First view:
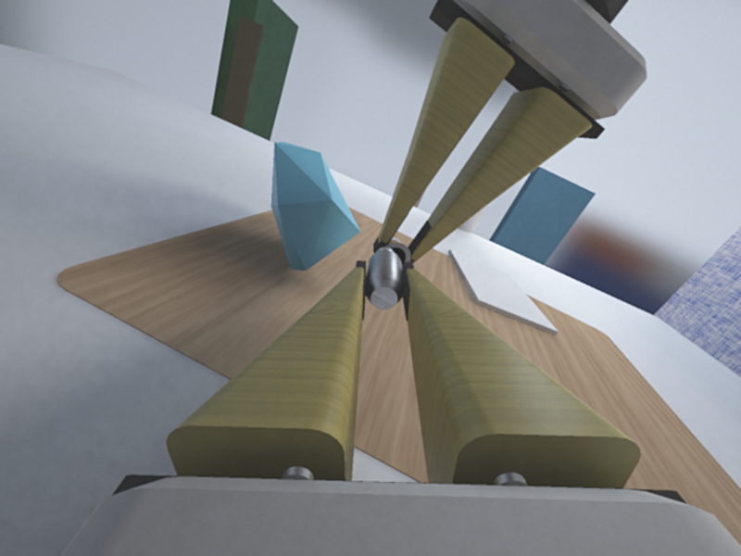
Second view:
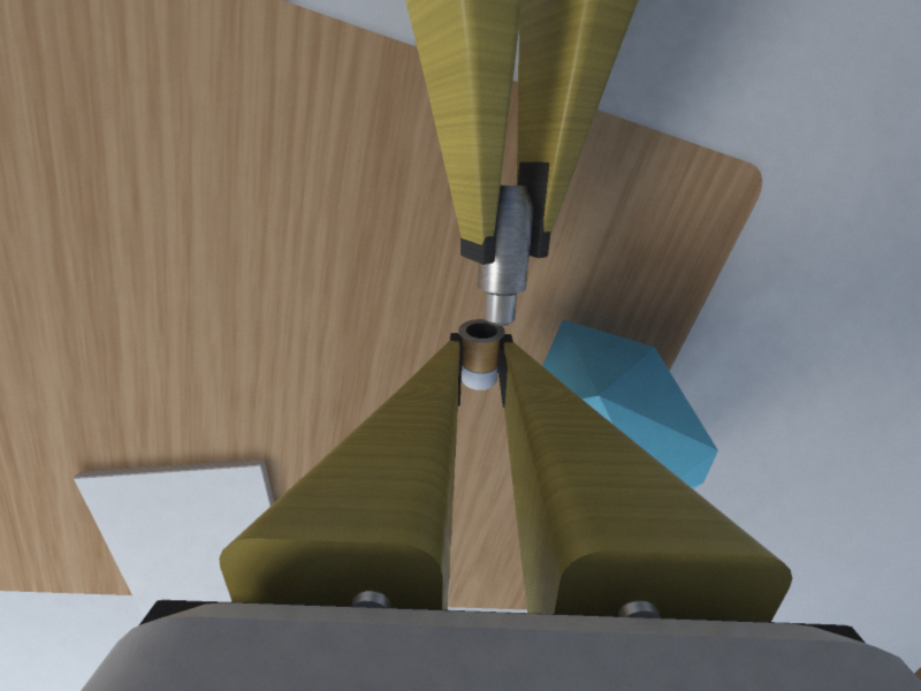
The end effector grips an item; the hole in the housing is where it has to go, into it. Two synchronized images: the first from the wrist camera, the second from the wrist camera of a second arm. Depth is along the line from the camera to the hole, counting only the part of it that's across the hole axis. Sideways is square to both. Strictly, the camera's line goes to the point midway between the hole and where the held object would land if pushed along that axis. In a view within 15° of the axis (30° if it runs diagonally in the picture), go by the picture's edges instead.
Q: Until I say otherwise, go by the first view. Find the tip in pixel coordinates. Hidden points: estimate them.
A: (384, 255)
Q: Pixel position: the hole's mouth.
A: (395, 257)
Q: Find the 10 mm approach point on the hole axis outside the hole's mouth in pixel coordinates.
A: (397, 262)
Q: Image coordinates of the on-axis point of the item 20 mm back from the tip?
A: (384, 270)
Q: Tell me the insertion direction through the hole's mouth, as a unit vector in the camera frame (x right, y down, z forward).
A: [-0.05, -0.33, 0.94]
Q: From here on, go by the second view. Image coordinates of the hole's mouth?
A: (481, 330)
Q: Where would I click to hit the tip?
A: (499, 322)
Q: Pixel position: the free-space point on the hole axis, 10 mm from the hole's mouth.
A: (482, 307)
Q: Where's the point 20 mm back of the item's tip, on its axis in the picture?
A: (502, 271)
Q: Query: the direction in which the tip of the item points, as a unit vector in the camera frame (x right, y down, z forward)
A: [-0.03, 0.92, 0.39]
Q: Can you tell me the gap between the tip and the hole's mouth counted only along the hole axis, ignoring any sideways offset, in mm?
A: 2.6
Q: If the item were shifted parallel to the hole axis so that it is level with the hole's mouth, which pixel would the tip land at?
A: (498, 328)
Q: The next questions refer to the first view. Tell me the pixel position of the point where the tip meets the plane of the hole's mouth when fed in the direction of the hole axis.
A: (384, 254)
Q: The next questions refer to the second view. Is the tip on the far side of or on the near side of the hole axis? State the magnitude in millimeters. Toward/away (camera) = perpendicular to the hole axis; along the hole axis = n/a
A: 2.5 mm to the far side
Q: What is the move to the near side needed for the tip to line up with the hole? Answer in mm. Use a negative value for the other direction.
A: +2.5
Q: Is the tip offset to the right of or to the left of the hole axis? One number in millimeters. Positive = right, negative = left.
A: +6.6
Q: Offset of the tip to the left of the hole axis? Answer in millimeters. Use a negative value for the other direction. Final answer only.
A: -6.6
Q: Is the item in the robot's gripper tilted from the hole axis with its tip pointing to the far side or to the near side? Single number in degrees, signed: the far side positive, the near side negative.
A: -10
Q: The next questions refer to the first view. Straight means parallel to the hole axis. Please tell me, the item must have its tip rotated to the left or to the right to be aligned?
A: To the left.
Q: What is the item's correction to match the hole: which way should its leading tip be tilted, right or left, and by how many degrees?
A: Left, 9 degrees
